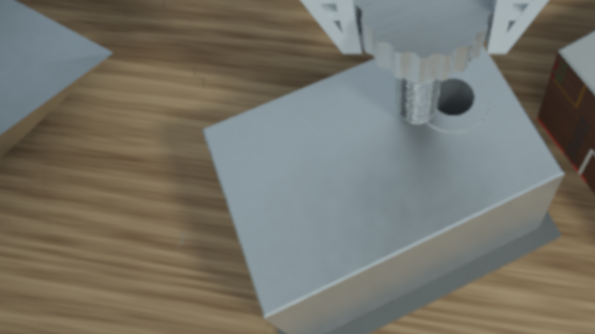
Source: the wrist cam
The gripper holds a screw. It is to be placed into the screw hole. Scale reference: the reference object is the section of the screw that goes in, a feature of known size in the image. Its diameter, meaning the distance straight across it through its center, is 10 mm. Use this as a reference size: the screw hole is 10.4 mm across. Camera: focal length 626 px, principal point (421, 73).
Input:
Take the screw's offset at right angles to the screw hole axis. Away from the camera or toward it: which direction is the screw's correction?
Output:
Away from the camera.
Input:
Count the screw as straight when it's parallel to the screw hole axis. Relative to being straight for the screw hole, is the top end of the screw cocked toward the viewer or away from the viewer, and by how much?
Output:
Toward the viewer, 5°
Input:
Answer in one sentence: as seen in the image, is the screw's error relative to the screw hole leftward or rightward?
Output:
Its error is leftward.
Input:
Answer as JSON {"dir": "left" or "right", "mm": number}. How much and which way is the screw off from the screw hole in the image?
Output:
{"dir": "left", "mm": 9}
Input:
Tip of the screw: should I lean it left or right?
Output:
Right.
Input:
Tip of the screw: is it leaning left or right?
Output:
Left.
